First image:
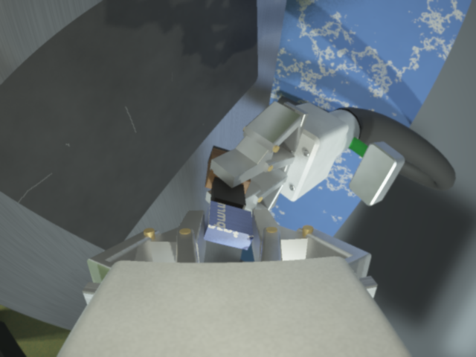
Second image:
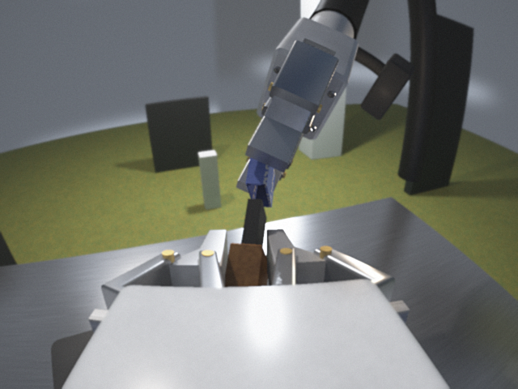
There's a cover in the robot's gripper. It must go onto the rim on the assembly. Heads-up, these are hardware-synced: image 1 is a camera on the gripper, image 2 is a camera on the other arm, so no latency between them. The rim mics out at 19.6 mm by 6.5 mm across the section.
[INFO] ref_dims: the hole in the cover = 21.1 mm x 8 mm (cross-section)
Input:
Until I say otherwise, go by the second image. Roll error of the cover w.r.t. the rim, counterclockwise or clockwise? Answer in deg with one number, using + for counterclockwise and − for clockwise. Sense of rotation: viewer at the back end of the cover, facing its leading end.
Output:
0.0
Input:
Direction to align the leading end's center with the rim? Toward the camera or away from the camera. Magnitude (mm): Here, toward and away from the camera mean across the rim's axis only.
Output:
0.0 mm
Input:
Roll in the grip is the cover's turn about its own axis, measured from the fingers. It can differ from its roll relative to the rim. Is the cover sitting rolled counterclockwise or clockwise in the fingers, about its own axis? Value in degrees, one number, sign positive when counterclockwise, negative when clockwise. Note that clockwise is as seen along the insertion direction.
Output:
-19.6
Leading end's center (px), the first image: (228,213)
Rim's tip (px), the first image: (228,205)
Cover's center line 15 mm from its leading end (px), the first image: (228,231)
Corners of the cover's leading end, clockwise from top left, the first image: (210,200), (251,211), (244,224), (205,214)
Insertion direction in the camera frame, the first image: [-0.04, -0.50, 0.87]
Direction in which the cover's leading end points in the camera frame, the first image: [-0.04, -0.50, 0.87]
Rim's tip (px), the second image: (257,208)
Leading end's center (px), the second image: (259,196)
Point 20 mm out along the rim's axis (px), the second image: (262,174)
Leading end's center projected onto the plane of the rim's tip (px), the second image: (257,208)
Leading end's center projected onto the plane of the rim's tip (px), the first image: (228,205)
